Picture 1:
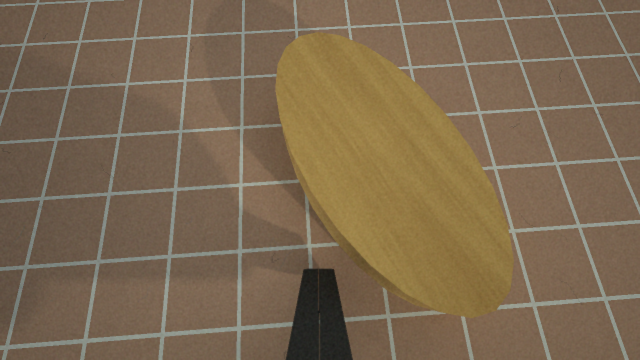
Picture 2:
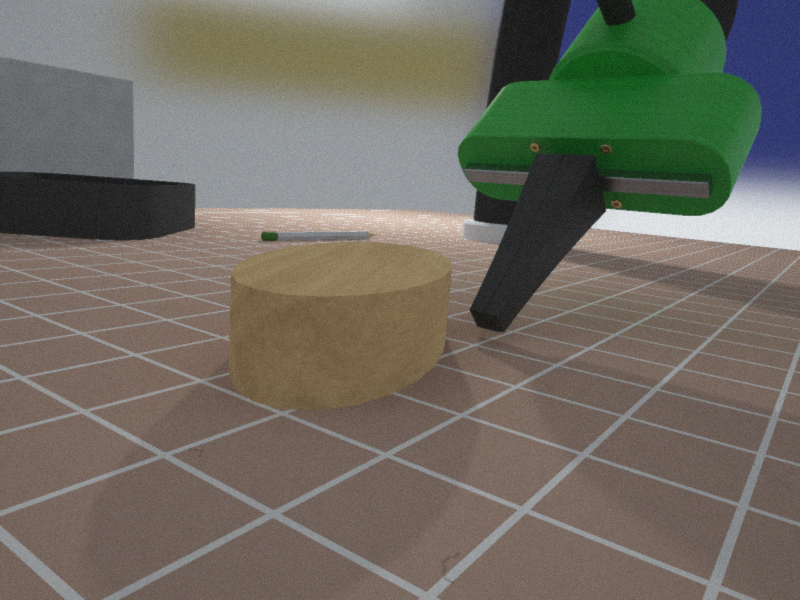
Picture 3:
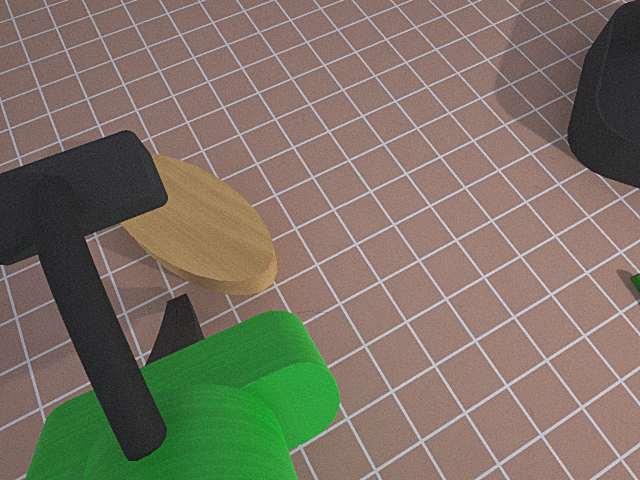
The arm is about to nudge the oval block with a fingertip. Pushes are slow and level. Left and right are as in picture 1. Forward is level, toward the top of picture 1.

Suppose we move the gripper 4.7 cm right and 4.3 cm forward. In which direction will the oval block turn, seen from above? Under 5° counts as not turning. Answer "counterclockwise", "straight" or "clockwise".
counterclockwise
